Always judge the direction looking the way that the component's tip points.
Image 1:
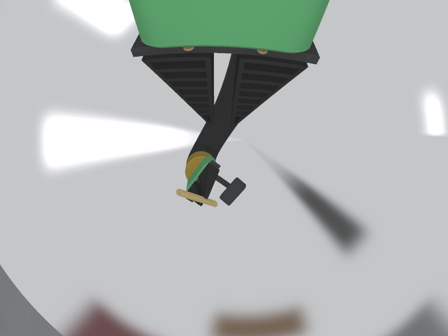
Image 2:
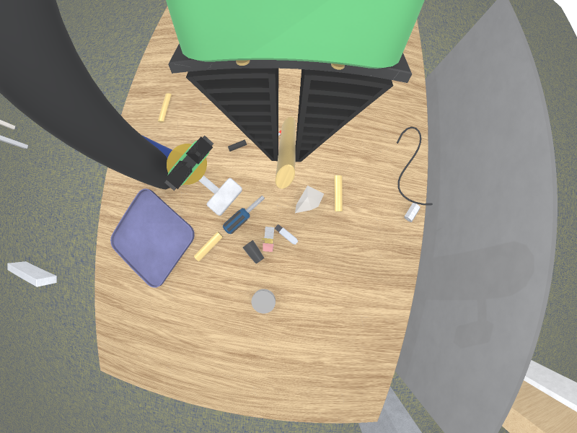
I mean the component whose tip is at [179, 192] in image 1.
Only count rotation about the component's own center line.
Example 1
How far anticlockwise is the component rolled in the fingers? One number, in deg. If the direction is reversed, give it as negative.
-18.7
